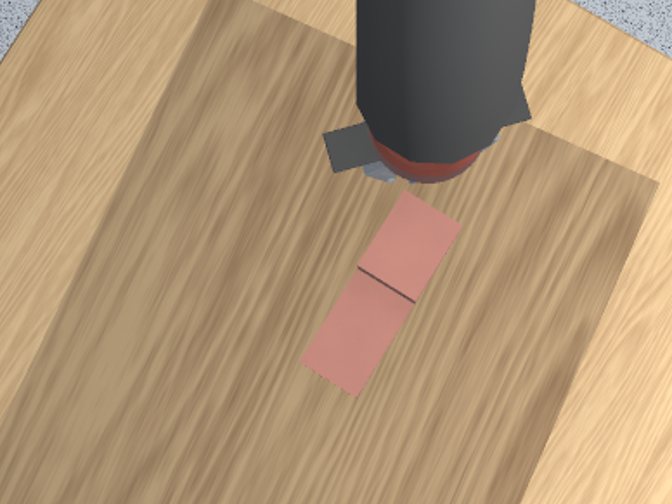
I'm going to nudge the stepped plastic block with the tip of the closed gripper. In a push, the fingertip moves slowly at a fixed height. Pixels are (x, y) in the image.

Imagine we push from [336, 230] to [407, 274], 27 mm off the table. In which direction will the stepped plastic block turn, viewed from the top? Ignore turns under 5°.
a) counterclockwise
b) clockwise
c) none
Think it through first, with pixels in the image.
In the image, it goes mostly right.
The center of mass is at [389, 280].
The push's line passes above the center of mass.
Pushing right, above the center of mass, turns it clockwise.
Answer: b
